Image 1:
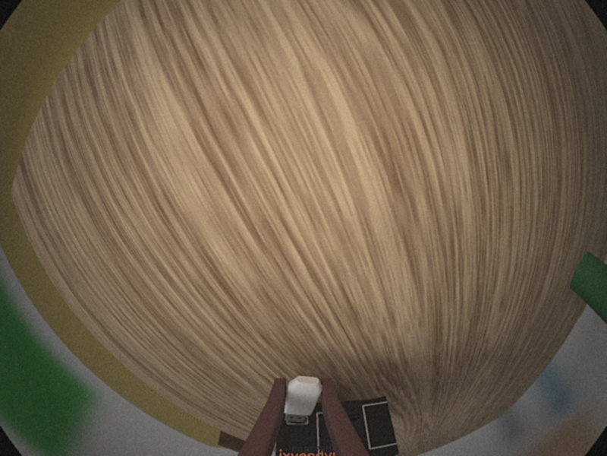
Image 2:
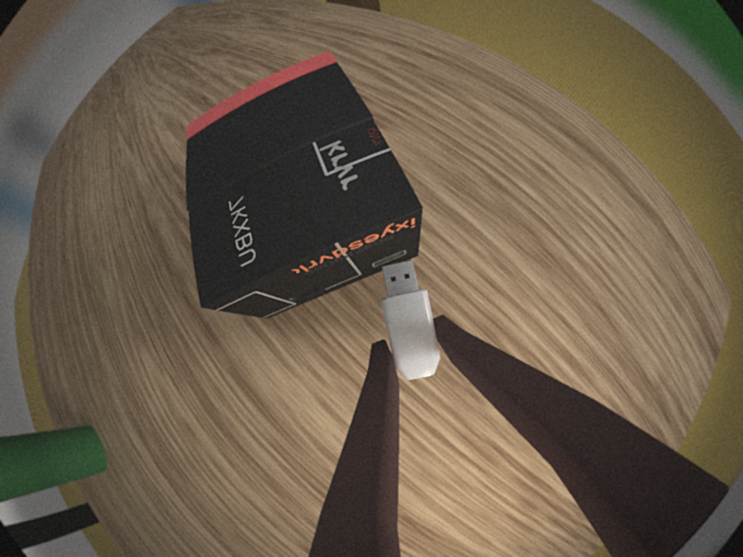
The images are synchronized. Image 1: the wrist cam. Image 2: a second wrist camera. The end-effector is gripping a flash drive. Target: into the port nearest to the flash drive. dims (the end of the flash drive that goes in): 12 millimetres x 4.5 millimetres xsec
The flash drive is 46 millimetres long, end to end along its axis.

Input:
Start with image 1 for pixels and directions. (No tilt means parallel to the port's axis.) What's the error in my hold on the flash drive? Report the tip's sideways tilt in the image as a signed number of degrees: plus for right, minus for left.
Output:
-11°

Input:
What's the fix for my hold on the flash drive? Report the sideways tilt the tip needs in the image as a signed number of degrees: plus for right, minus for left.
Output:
11°

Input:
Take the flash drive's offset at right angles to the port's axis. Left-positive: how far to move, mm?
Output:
-1.9 mm

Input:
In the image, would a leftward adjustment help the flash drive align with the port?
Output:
No

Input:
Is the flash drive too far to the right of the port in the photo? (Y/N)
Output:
N

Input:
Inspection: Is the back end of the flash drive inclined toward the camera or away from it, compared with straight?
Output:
The back end is inclined 10° away from the camera.
